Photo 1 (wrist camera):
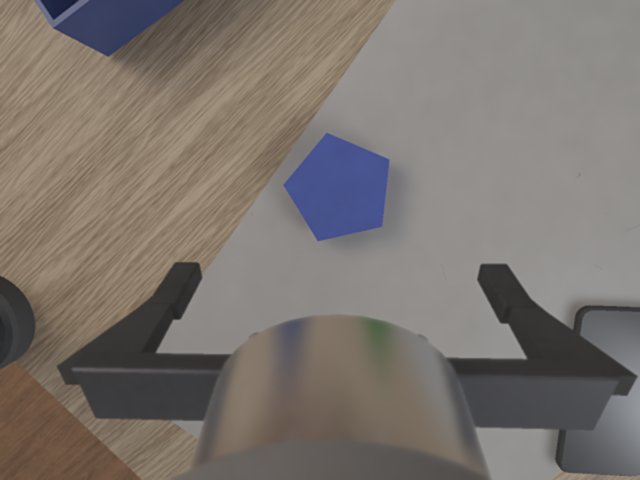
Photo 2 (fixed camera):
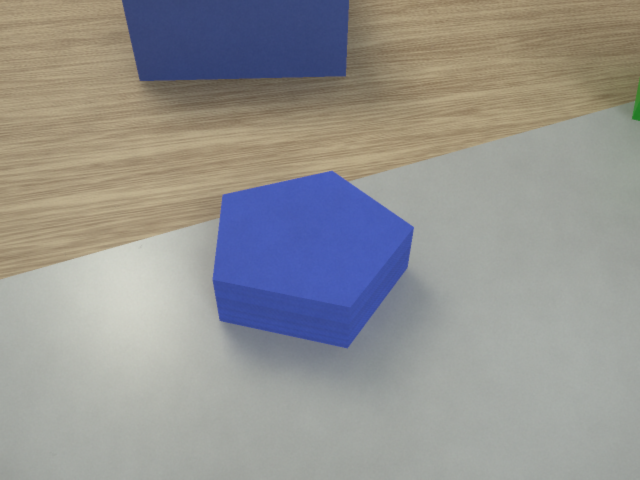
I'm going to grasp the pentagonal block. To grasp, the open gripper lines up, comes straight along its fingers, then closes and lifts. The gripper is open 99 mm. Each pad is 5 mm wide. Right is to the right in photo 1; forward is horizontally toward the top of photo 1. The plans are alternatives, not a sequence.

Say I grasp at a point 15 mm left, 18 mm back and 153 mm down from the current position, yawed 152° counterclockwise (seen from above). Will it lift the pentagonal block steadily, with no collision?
No

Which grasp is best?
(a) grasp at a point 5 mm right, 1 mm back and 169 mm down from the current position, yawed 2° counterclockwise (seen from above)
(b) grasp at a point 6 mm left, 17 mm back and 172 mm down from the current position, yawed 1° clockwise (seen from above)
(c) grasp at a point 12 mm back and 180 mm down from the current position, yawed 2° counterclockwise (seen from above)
(a)

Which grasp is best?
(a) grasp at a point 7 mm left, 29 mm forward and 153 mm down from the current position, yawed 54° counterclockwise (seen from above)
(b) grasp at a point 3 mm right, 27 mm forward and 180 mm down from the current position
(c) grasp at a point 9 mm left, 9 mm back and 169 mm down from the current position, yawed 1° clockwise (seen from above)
(b)

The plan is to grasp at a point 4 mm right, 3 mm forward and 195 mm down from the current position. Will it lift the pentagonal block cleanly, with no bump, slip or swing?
No.

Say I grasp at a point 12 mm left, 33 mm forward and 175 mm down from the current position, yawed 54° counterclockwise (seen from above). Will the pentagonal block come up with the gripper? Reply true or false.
true

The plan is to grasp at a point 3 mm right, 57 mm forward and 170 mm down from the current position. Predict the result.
It slips out as the fingers close.

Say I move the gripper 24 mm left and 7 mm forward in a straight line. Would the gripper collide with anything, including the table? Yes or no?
No

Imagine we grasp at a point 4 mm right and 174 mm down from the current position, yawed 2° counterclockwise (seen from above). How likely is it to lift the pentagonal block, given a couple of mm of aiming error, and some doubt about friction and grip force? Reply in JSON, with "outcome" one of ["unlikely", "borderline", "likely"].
{"outcome": "likely"}
